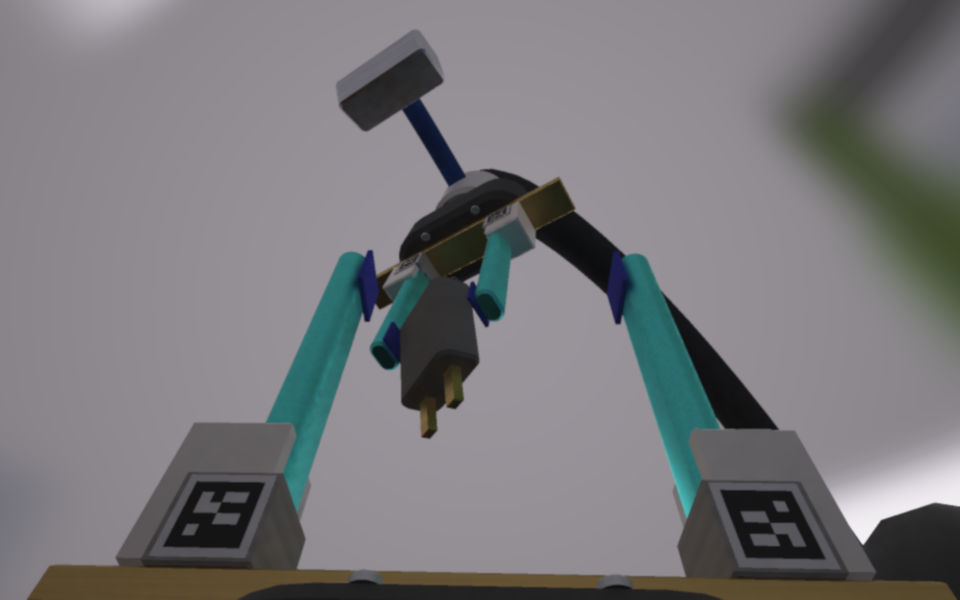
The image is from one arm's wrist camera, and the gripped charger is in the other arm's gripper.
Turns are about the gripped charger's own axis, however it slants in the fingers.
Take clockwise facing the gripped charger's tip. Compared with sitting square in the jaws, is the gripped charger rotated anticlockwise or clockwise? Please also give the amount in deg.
31.2 degrees anticlockwise
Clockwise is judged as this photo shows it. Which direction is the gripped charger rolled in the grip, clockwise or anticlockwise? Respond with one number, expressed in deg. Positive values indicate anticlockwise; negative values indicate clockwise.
+31.2
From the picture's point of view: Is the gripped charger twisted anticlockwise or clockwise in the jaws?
Anticlockwise
